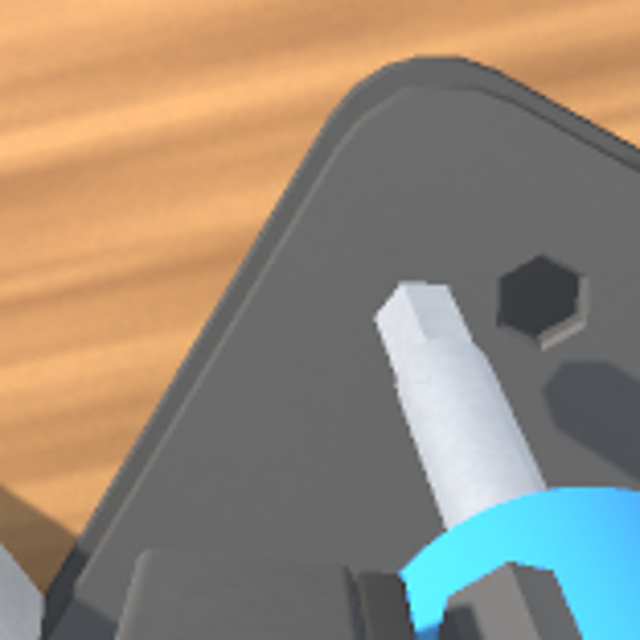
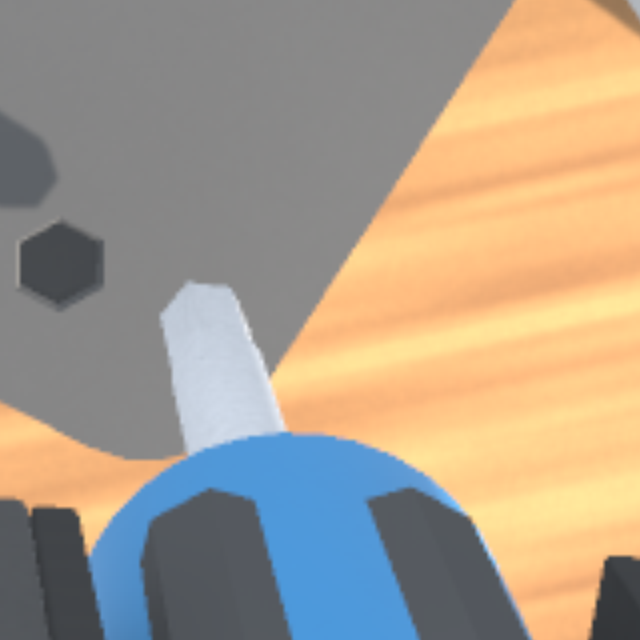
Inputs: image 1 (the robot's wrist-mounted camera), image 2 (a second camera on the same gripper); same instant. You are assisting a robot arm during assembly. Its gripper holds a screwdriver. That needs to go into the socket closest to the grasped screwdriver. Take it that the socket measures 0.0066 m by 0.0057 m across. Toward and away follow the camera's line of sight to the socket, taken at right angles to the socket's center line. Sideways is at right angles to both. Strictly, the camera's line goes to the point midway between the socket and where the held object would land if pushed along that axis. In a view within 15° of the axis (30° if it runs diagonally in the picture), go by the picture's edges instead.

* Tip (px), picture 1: [418, 318]
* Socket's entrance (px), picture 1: [542, 302]
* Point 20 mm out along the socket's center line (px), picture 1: [593, 418]
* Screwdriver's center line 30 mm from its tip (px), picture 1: [507, 536]
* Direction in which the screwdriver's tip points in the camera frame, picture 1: [-0.08, -0.28, 0.96]
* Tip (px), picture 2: [203, 318]
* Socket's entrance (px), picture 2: [59, 265]
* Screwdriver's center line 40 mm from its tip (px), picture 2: [275, 586]
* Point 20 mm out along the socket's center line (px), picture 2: [87, 379]
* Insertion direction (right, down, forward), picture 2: [-0.02, -0.24, 0.97]
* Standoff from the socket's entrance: 6.6 mm
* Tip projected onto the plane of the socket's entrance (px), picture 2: [189, 283]
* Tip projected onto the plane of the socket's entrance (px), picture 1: [408, 283]

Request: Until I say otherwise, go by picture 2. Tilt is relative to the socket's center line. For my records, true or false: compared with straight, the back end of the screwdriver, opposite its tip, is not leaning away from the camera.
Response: True

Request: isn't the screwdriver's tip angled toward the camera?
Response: no

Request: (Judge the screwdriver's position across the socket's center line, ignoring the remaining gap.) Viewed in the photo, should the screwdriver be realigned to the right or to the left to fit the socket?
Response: Left

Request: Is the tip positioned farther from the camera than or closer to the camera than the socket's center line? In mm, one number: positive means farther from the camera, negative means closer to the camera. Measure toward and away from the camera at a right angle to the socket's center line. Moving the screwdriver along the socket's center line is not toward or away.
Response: +4.5

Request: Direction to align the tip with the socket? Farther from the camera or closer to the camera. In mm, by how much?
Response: Closer, 4.5 mm

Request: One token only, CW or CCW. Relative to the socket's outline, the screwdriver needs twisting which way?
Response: CW

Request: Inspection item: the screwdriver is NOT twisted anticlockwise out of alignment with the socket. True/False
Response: False

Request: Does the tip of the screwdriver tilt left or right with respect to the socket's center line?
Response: Right

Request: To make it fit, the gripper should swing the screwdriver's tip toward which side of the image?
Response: Left
